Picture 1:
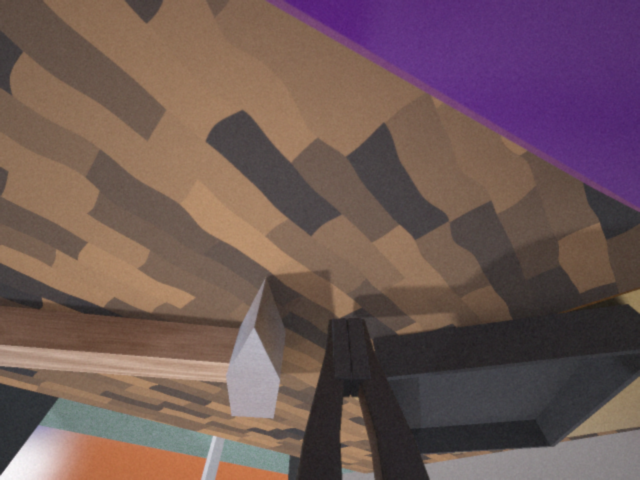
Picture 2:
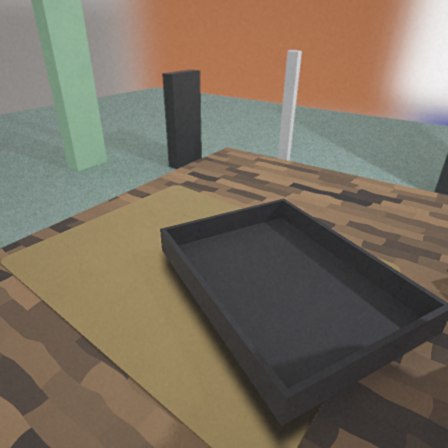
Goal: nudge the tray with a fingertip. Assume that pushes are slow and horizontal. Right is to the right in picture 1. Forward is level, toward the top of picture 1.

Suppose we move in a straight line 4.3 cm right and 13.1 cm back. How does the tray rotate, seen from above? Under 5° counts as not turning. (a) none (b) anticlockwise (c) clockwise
a
